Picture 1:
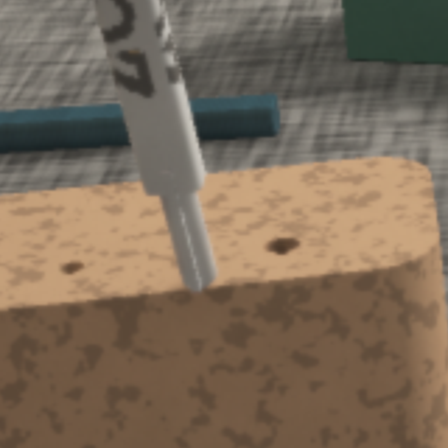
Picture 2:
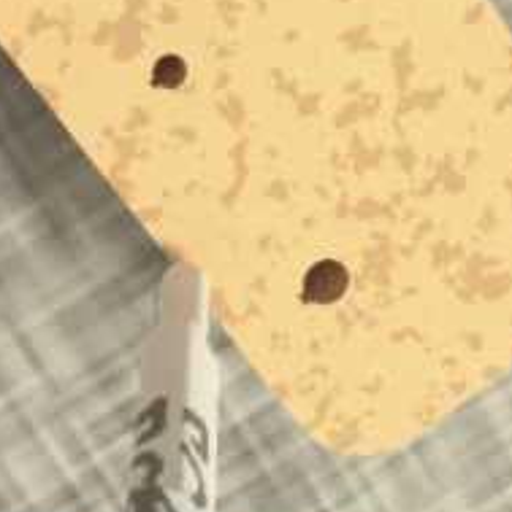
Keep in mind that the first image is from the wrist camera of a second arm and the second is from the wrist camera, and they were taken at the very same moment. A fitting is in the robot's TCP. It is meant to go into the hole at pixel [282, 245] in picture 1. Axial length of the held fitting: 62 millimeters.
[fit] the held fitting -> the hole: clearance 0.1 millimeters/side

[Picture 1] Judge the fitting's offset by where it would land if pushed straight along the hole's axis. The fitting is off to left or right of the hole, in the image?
Left
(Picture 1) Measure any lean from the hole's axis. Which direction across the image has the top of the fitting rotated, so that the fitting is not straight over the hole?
Left
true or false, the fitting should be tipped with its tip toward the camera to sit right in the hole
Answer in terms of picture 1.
true
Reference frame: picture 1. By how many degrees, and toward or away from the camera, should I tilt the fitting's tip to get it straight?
15.0 degrees, toward the camera.
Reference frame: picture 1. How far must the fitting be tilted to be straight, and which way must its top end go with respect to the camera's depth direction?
15.0 degrees, top end away from the camera
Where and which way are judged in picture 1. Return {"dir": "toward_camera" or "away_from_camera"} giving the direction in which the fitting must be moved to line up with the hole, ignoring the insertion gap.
{"dir": "away_from_camera"}
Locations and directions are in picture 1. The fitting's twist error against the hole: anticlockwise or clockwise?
The twist error is clockwise.
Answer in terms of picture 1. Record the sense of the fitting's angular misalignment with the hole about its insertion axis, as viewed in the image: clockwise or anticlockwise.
clockwise
